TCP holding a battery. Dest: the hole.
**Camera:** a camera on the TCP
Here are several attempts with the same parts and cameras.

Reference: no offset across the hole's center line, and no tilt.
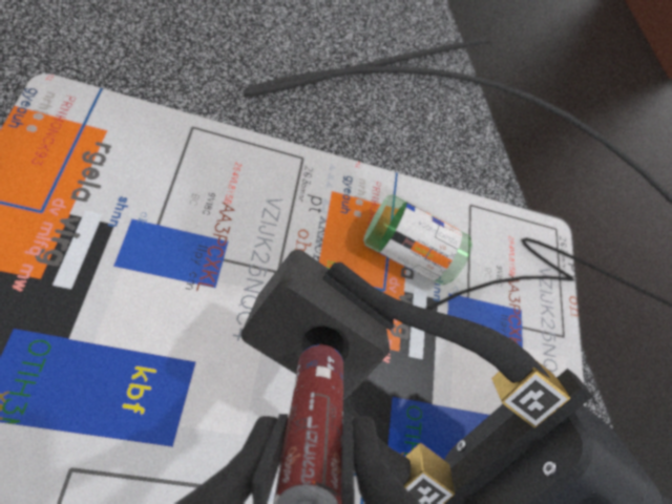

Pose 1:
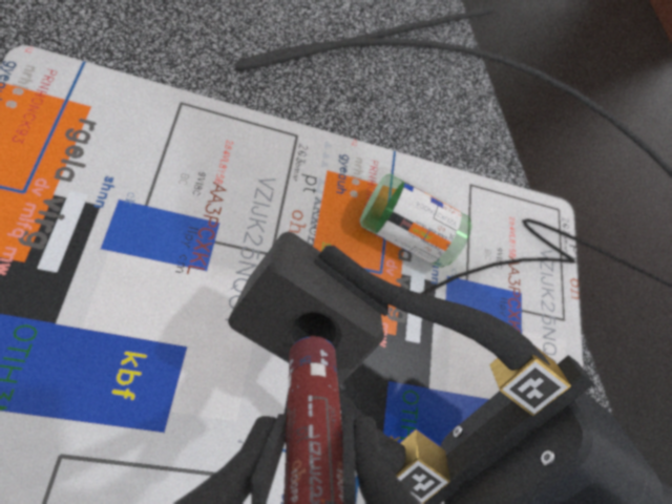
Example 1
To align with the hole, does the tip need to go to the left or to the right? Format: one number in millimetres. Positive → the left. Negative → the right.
0.4
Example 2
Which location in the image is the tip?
(312, 353)
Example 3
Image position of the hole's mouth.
(313, 334)
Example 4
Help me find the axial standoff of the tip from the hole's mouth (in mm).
6.1

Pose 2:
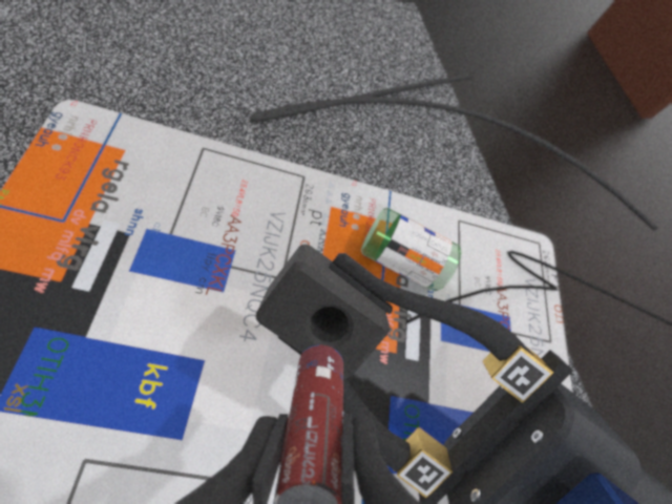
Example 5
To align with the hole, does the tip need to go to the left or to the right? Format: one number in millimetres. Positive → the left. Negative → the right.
-2.2
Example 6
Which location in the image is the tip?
(320, 363)
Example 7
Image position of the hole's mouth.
(329, 326)
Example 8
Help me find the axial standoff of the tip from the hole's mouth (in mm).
25.3

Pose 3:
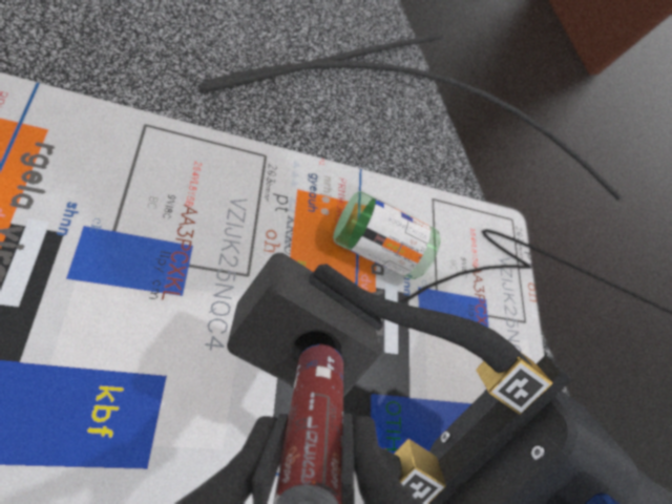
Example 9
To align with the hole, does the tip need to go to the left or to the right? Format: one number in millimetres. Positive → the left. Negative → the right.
1.8
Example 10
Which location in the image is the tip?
(320, 363)
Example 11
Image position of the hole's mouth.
(314, 353)
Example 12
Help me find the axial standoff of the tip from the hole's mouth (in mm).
4.8
